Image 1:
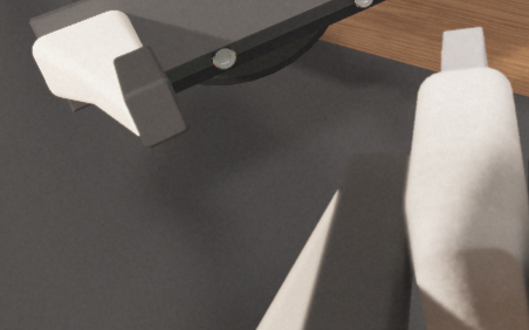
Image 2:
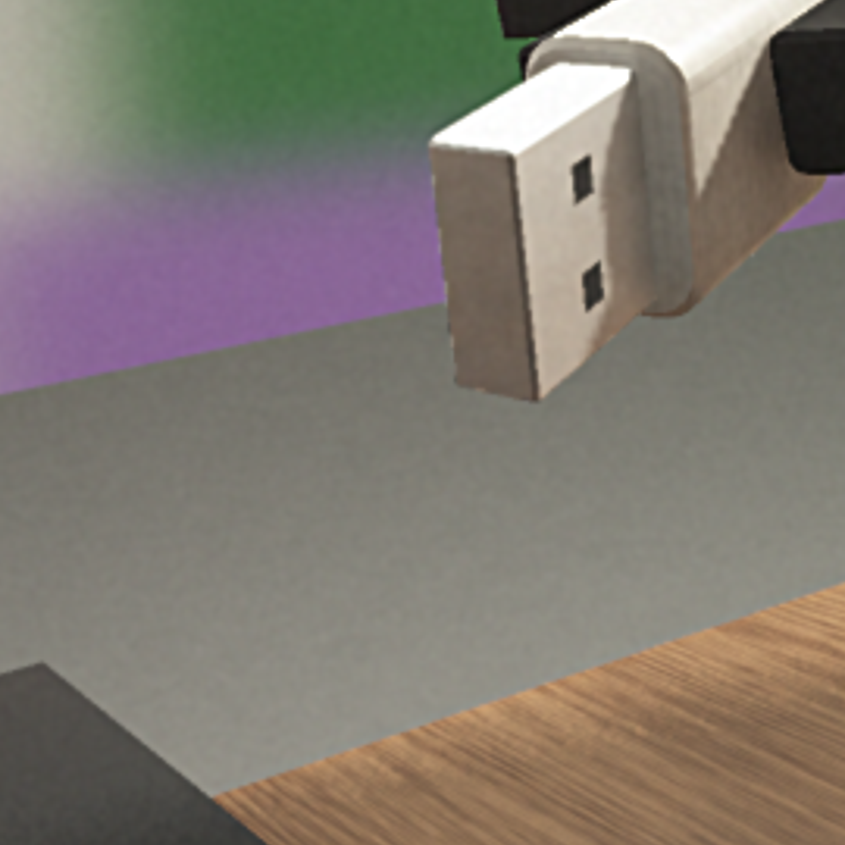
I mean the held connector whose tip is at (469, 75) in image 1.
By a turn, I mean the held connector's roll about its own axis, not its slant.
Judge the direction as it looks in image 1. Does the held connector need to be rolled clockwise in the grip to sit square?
yes
